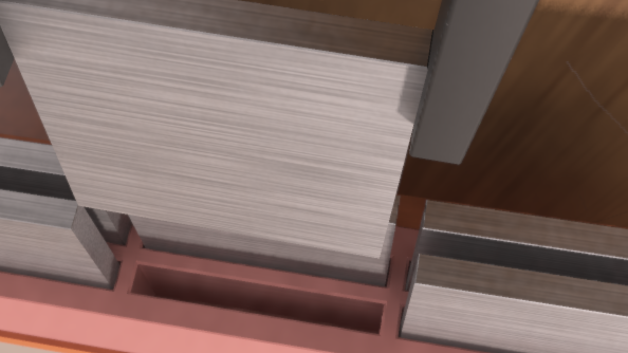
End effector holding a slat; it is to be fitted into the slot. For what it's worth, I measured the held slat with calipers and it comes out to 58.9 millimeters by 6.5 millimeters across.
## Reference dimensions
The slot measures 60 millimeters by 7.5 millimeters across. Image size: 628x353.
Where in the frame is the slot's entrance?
(255, 297)
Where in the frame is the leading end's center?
(230, 217)
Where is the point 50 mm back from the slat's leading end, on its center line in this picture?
(212, 49)
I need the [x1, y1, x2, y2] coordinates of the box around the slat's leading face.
[78, 177, 384, 258]
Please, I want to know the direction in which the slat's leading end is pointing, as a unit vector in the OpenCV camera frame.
[0.01, 0.42, 0.91]
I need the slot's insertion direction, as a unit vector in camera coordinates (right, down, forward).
[0.06, 0.36, 0.93]
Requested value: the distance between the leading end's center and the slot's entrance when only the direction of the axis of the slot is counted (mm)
40.8 mm
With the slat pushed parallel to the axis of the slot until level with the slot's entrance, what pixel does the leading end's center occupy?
(248, 288)
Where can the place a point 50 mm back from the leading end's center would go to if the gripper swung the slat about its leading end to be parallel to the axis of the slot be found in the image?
(191, 68)
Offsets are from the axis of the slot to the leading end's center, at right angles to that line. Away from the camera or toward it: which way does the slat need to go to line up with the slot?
toward
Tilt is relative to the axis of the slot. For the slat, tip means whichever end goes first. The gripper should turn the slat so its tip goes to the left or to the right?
So the tip goes to the right.
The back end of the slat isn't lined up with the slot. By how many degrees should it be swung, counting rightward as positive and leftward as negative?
-4°
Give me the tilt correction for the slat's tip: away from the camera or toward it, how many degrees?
Away from the camera, 3°
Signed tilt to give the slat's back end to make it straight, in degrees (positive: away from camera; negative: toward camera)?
-3°
